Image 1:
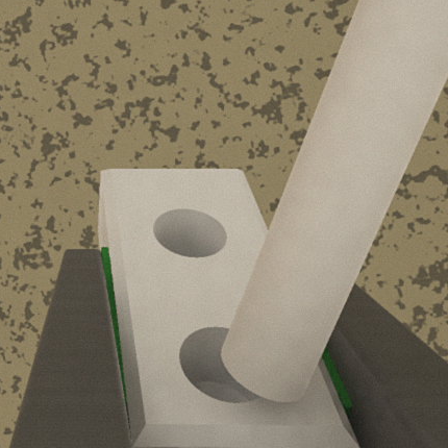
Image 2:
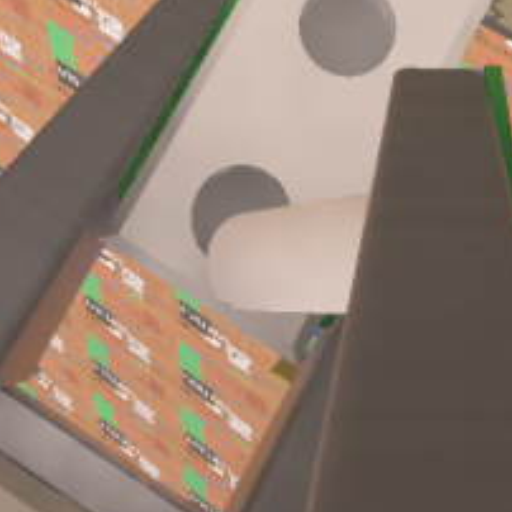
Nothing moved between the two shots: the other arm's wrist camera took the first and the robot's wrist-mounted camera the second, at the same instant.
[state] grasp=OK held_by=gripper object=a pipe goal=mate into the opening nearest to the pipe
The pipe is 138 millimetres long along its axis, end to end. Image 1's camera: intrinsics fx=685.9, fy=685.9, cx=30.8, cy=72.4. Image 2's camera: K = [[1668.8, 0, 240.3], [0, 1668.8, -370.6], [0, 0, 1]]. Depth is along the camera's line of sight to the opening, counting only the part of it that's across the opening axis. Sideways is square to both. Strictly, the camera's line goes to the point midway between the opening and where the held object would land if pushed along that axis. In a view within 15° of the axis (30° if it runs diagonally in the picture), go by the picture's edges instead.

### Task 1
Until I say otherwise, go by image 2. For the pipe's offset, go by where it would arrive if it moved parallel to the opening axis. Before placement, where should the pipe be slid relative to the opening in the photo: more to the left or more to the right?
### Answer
It should be slid more to the left.

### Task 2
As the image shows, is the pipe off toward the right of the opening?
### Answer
Yes

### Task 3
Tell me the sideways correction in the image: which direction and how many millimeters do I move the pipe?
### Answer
Left, 1.1 mm

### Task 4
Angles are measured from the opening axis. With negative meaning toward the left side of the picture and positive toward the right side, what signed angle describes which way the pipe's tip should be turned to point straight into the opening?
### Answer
+16°

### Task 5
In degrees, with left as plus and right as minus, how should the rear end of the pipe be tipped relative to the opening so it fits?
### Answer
+16°

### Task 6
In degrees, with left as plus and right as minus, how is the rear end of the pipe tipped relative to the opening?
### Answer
-16°

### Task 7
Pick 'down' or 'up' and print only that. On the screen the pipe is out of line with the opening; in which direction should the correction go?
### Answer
up

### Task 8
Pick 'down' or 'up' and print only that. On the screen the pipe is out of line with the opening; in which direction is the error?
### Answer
down

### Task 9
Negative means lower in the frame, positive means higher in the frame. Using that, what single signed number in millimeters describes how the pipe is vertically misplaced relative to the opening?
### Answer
-4.6 mm
